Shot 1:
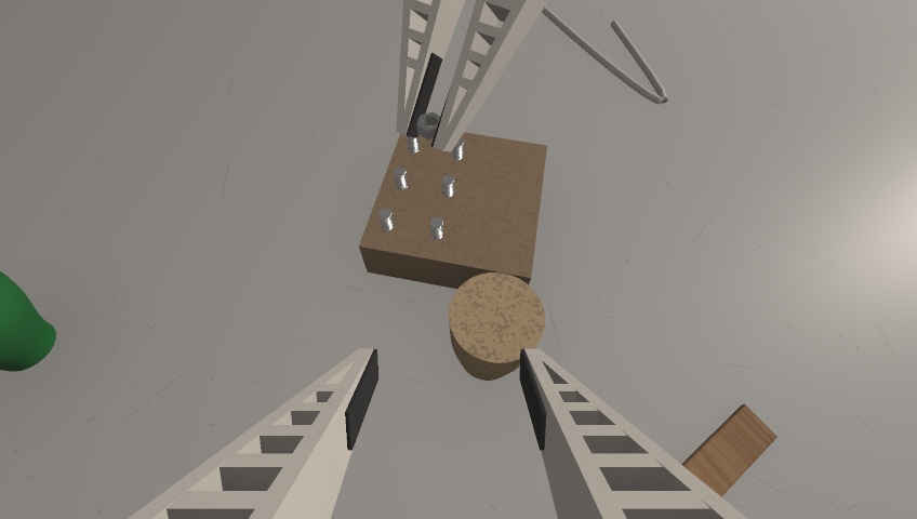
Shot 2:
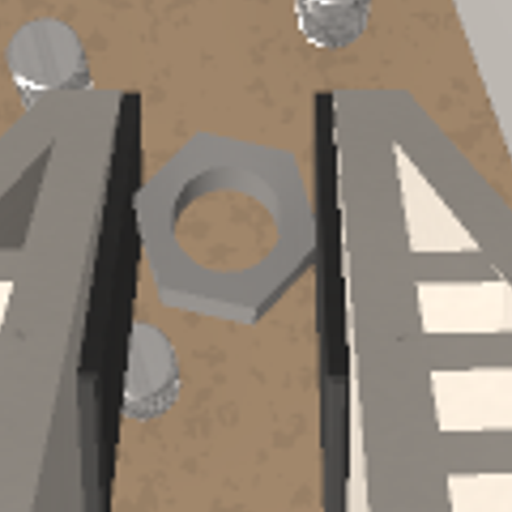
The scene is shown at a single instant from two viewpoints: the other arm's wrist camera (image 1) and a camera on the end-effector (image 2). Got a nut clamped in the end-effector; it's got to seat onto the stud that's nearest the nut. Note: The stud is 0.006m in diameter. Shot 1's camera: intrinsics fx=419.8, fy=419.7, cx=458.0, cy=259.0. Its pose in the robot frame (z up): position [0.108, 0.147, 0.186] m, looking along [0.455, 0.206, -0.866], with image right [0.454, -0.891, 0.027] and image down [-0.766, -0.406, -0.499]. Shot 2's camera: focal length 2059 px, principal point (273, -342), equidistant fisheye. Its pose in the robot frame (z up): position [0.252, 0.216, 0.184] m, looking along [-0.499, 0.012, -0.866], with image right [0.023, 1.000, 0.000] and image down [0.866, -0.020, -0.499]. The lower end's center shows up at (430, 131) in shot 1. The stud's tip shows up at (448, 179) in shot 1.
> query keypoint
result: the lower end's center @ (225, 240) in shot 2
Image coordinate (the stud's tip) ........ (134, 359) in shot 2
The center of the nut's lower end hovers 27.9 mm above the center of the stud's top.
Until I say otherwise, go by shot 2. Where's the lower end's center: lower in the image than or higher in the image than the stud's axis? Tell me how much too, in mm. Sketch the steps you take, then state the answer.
Lower end at (225, 240), stud at (134, 359)
Gap along the axis ≈ 27.9 mm
Pushed straight on, it lands at (234, 330)
Its miss has a component of 29.7 px up in the image
Scale that way ≈ 13.36 px/mm
Offset = 29.7 / 13.36 = 2.2 mm
=> 2.2 mm higher
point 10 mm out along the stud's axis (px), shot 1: (448, 164)
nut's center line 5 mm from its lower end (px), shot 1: (429, 121)
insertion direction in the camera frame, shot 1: [-0.03, 0.50, 0.87]
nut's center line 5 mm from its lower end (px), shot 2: (227, 219)
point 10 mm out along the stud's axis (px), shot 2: (124, 332)
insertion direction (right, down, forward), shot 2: [0.00, 0.50, 0.87]
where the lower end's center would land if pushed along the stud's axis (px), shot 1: (432, 176)
